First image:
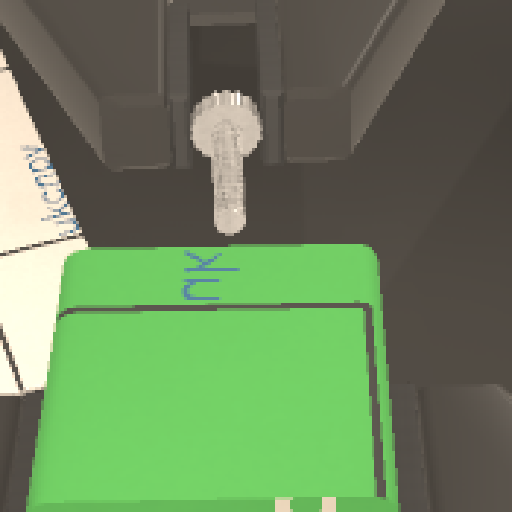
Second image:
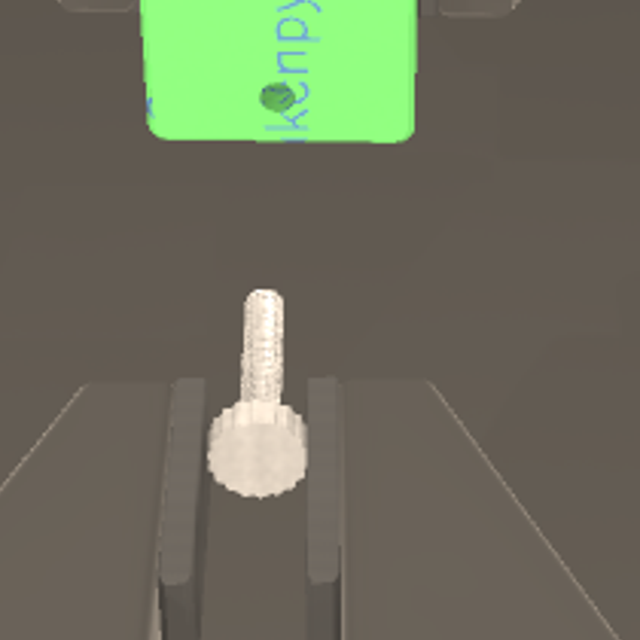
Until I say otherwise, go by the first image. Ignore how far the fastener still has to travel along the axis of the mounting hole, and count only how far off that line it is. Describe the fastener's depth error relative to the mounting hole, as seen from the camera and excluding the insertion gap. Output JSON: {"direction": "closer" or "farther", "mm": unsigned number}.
{"direction": "farther", "mm": 1.1}
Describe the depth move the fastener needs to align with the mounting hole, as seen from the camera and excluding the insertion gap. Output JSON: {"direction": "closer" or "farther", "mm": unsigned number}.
{"direction": "closer", "mm": 1.1}
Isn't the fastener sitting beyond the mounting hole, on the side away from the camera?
Yes
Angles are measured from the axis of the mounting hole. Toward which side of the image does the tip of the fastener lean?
Right
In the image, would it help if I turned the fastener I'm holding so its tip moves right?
No
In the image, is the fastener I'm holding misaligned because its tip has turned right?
Yes
